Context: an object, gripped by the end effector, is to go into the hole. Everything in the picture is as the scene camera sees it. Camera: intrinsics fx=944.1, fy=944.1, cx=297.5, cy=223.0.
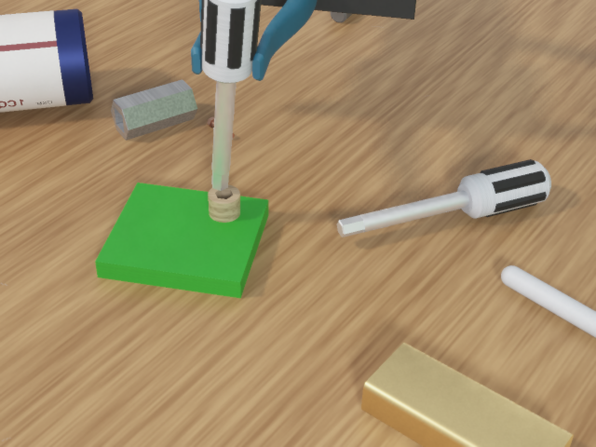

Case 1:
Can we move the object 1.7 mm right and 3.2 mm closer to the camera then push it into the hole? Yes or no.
No. Swing the object's tail end 4 degrees left and 8 degrees farther from the camera, pivoting on its tip. Twist it 10 degrees counterclockwise, as seen from its tail end. Then make that move, and push it straight in.
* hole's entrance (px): x=224, y=193
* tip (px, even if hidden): x=219, y=185
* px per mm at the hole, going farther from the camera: 1.4
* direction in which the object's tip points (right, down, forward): [-0.10, 0.68, 0.73]
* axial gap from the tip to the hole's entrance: 2.1 mm
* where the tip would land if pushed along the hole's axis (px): x=219, y=189
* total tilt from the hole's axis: 9 degrees
